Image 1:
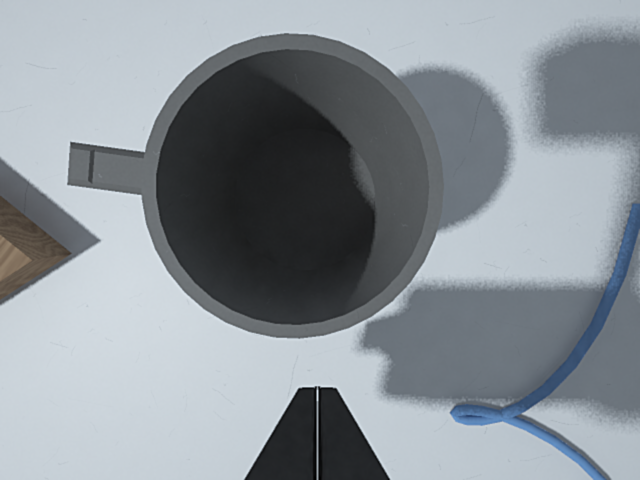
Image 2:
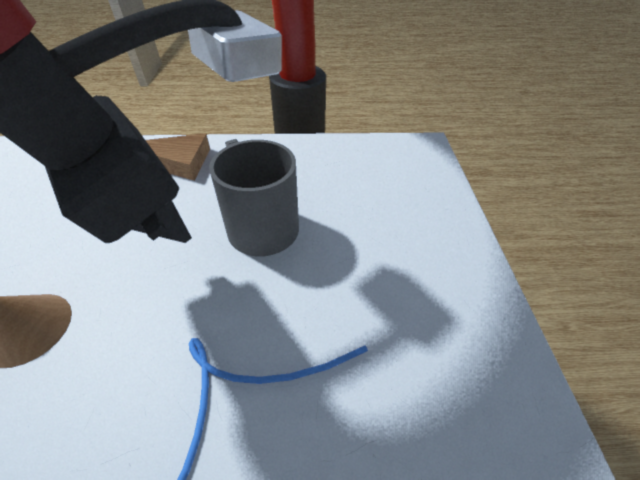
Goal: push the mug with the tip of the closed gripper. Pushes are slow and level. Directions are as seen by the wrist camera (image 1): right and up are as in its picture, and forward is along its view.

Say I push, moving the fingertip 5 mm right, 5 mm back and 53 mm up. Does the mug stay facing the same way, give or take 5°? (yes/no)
no

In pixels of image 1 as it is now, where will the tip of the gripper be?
[330, 252]

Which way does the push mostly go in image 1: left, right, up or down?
up
